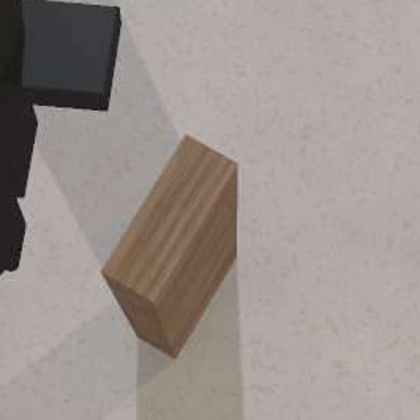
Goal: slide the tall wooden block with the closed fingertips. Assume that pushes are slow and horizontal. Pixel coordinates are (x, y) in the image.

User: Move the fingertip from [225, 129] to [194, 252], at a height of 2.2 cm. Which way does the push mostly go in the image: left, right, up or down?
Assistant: down

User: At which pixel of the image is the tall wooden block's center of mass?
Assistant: [179, 263]

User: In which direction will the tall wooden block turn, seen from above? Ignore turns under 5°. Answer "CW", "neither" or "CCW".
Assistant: neither
